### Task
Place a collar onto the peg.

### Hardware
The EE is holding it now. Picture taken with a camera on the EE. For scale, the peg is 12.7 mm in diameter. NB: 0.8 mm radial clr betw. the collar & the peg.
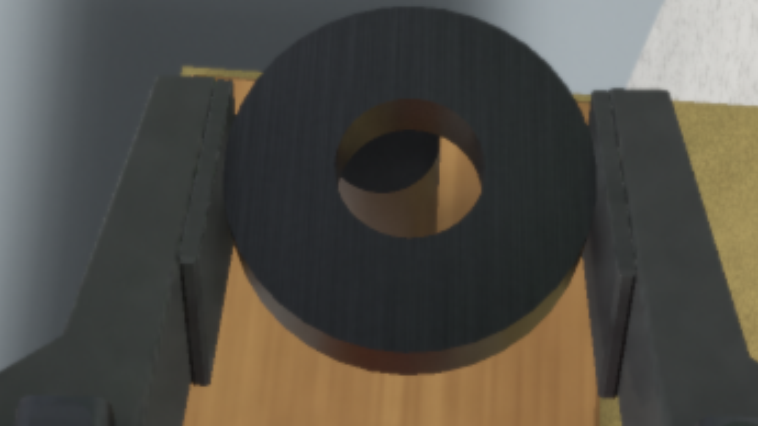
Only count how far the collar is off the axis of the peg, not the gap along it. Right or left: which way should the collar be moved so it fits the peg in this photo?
left
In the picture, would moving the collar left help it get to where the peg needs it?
Yes
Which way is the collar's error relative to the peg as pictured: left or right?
Right
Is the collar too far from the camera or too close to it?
Too close to the camera, by 9.9 mm.
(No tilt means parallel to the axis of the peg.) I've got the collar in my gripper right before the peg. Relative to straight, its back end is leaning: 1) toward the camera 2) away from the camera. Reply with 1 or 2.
2
